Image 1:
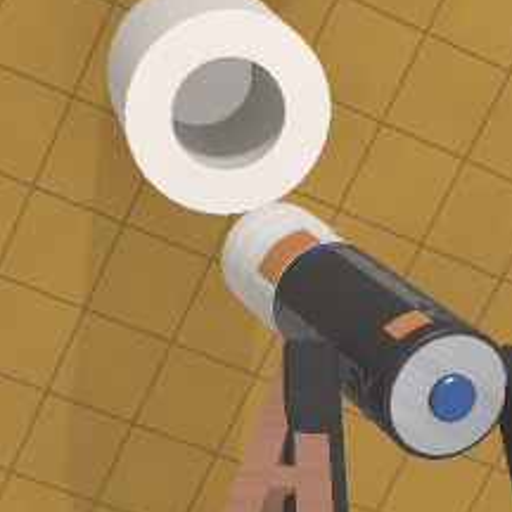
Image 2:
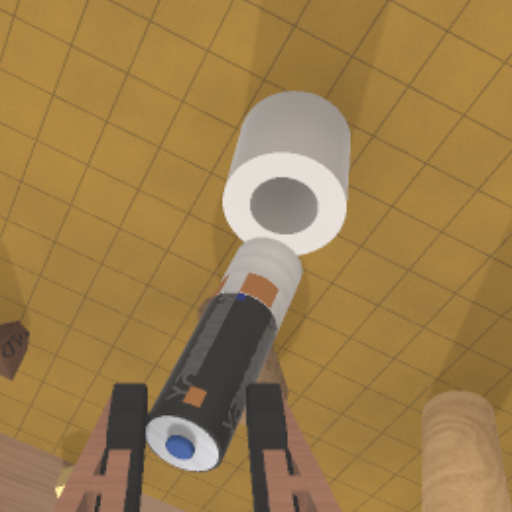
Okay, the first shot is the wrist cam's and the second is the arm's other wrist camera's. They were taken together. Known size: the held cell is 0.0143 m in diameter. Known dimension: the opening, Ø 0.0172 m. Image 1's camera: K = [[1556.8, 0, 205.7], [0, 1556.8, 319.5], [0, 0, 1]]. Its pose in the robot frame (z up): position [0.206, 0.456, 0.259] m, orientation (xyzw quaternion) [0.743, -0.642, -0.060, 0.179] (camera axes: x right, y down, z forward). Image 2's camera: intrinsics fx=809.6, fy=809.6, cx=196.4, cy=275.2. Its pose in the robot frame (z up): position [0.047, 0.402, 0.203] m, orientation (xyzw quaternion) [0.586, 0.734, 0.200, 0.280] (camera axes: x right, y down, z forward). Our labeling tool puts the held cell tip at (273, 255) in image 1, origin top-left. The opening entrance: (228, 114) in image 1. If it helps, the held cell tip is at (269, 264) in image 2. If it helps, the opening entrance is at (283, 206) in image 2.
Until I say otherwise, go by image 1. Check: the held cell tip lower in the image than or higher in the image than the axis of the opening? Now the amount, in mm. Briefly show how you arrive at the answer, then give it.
Leading end at (273, 255), opening at (228, 114)
Gap along the axis ≈ 37.0 mm
Pushed straight in, it lands at (229, 180)
Its miss has a component of 66.9 px down in the image
Scale that way ≈ 6.5 px/mm
Offset = 66.9 / 6.5 = 10.3 mm
Answer: lower, 10.3 mm
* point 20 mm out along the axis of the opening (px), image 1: (250, 146)
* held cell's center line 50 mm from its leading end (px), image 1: (449, 395)
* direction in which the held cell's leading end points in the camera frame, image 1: [-0.32, -0.32, 0.89]
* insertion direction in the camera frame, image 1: [-0.14, -0.34, 0.93]
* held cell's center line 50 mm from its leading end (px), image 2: (181, 444)
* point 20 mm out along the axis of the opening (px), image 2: (275, 254)
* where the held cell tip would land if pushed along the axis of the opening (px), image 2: (285, 171)
